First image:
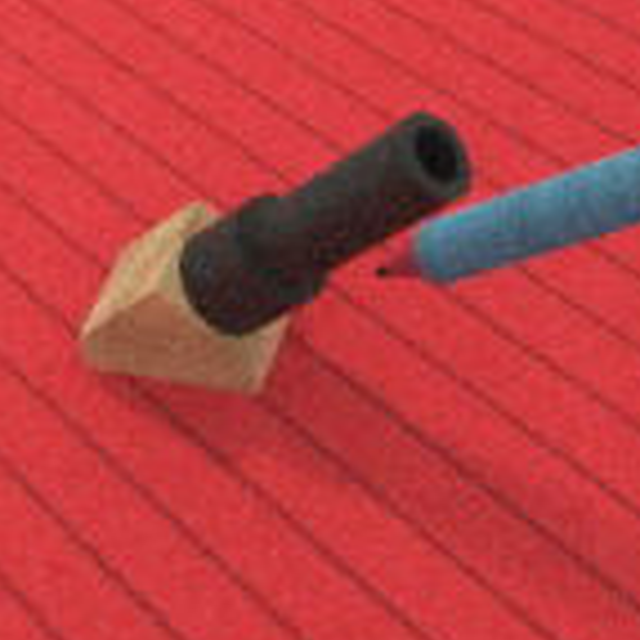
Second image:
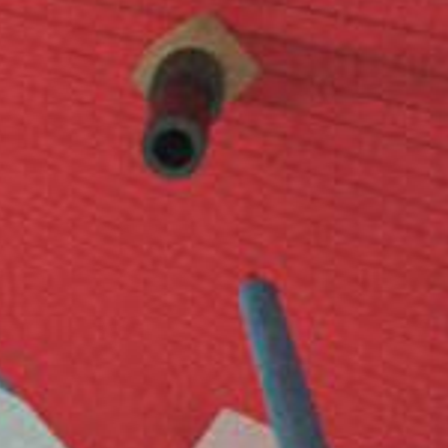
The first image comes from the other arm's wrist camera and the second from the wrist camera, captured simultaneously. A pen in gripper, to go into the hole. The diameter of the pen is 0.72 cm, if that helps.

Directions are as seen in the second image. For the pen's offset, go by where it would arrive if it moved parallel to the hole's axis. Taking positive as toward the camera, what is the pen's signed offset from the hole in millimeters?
-21 mm
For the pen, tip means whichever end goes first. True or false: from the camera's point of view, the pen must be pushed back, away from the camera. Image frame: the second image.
False
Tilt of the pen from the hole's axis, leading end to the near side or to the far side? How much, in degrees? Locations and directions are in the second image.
0°
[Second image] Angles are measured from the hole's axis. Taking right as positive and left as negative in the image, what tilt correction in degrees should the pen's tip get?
8°
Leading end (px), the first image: [376, 273]
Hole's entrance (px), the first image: [437, 155]
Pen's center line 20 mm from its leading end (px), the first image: [512, 228]
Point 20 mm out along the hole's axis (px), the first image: [555, 83]
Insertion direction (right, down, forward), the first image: [-0.64, 0.40, 0.66]
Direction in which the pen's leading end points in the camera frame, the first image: [-0.67, 0.26, 0.69]
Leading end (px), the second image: [251, 272]
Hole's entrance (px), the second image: [173, 148]
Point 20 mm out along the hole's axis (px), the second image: [163, 189]
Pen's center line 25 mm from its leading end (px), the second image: [271, 340]
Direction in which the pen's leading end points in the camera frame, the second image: [-0.24, -0.39, 0.89]
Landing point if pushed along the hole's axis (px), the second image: [252, 263]
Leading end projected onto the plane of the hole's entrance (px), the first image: [353, 286]
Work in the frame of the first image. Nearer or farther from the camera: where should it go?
farther
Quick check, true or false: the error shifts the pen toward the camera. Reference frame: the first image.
True
